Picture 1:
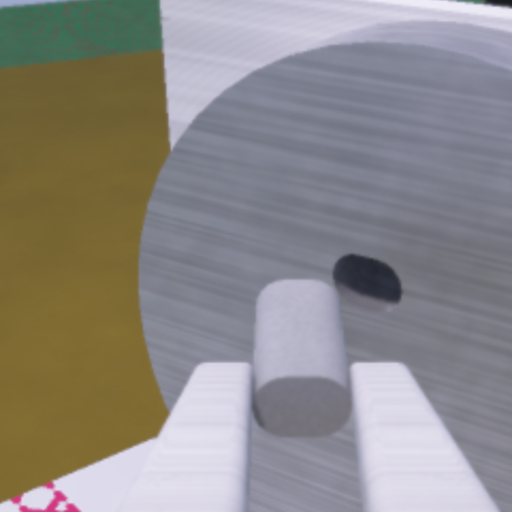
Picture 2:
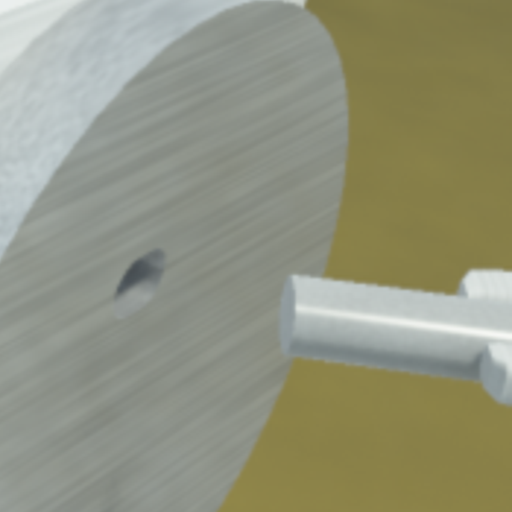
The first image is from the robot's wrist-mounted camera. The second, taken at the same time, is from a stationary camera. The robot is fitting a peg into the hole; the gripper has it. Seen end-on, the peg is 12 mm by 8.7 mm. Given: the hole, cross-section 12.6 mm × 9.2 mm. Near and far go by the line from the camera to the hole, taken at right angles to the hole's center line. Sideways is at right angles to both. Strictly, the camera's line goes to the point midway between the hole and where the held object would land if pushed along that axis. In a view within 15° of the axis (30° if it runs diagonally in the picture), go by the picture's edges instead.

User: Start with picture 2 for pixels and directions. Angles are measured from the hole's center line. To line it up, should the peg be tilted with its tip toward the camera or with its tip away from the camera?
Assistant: Tilt it 28° with its tip away from the camera.
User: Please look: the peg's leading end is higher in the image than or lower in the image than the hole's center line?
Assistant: higher
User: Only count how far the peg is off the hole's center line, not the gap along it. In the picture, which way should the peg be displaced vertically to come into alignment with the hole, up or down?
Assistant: Down
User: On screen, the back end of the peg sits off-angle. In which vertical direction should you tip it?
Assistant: Down
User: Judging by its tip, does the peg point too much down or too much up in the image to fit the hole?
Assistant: down
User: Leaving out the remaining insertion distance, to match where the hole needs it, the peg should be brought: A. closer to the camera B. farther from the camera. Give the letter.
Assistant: B
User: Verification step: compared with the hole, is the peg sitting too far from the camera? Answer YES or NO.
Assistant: NO
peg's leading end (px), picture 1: (298, 307)
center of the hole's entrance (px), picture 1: (366, 283)
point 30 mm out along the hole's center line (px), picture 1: (263, 366)
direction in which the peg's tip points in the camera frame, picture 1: [0.00, -0.52, 0.85]
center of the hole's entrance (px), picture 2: (139, 283)
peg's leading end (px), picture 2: (287, 314)
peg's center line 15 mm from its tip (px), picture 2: (412, 331)
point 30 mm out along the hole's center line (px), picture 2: (350, 379)
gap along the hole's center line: 20.4 mm
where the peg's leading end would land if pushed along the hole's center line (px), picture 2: (145, 252)
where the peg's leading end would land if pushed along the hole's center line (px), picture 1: (366, 254)
